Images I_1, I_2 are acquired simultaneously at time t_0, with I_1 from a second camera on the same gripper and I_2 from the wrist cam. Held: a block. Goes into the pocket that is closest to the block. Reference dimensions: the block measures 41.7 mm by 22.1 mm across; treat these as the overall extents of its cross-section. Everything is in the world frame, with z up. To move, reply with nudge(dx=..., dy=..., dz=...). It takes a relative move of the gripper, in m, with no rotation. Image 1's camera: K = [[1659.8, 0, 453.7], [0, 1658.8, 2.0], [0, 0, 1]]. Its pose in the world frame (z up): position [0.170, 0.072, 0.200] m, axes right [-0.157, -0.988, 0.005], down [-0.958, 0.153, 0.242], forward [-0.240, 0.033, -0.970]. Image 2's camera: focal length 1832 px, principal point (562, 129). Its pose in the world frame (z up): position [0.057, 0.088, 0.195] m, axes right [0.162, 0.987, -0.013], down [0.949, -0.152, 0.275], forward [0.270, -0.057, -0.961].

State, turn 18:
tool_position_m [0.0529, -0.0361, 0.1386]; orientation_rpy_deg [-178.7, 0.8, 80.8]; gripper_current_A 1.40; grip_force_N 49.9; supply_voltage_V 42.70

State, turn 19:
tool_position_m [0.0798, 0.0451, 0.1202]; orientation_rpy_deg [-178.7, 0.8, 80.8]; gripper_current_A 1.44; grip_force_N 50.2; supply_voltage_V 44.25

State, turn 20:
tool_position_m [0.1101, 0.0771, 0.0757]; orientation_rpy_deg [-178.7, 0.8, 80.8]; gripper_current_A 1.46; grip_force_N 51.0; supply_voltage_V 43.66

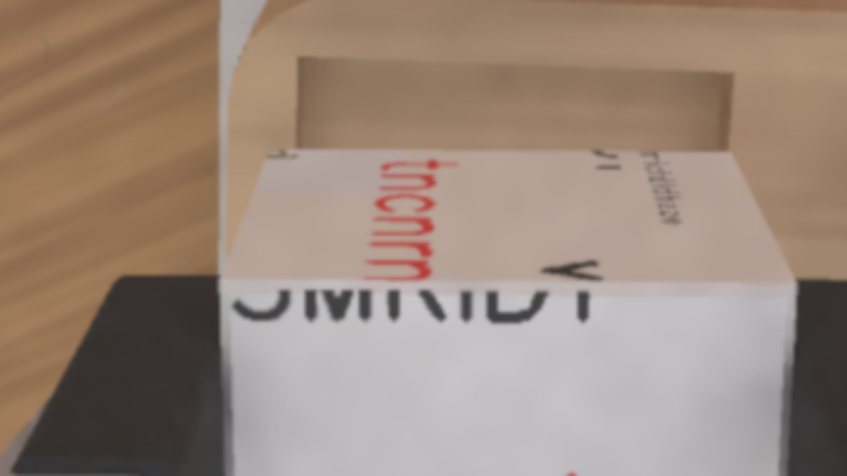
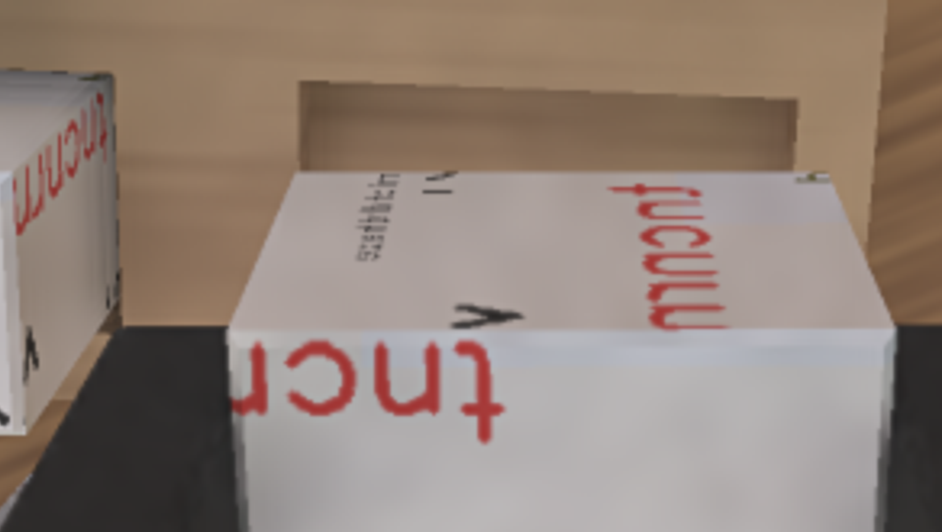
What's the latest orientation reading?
[-178.7, 0.8, 80.8]

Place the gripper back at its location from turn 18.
nudge(dx=-0.0572, dy=-0.1132, dz=0.0629)

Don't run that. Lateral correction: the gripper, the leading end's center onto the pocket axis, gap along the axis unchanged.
nudge(dx=0.0002, dy=-0.0019, dz=0.0000)
